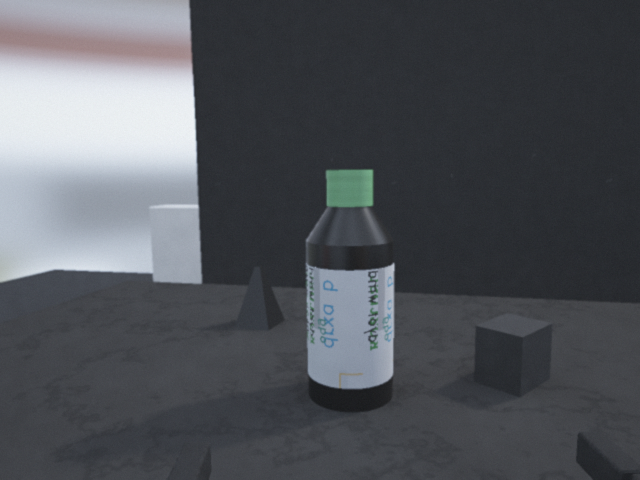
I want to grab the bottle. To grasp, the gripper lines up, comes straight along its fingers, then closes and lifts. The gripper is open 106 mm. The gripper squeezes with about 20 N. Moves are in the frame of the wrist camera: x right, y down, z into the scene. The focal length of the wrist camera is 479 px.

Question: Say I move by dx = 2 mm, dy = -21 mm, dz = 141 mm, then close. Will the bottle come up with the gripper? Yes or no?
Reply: No
